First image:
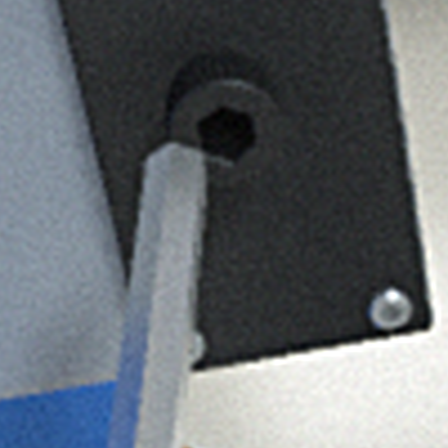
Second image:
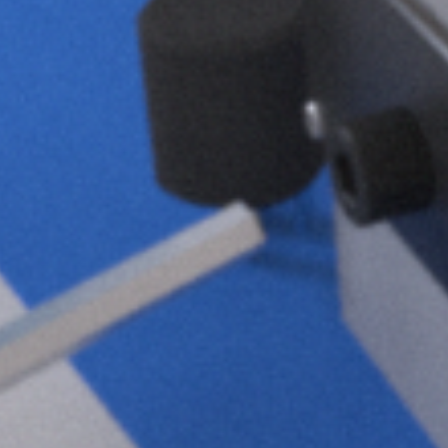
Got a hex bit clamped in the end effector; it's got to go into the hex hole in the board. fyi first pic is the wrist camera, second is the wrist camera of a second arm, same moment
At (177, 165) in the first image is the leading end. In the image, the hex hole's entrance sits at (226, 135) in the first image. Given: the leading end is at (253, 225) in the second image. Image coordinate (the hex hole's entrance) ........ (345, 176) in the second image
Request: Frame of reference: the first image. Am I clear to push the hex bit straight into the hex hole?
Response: Not yet. Tilt the hex bit's back end 5° to the right and 11° nearer to the camera, pivoting on its leading end. Turn it 2° anticlockwise, as seen from its back end. Shift the hex bit 6 mm to the right and 2 mm further from the camera. Then push it straight in.
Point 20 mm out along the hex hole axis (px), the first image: (233, 213)
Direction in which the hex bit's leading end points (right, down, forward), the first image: [0.11, -0.67, 0.74]
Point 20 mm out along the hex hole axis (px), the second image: (199, 219)
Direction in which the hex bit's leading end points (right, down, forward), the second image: [0.78, -0.39, 0.49]
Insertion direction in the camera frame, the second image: [0.88, -0.22, 0.42]
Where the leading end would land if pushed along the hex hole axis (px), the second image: (338, 200)
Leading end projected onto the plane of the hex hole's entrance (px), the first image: (176, 121)
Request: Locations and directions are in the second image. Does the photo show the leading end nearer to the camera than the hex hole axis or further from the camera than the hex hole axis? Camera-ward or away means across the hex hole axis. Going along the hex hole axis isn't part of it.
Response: Further
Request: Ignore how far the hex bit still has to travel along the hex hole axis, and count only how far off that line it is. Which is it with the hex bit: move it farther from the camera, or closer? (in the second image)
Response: Move it closer to the camera, 6 mm.
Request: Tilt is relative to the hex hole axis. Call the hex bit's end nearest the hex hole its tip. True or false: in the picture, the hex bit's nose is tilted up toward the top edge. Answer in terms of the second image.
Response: True
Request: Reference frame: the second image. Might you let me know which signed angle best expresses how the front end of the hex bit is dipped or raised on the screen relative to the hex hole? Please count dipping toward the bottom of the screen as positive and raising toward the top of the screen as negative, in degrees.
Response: -11°
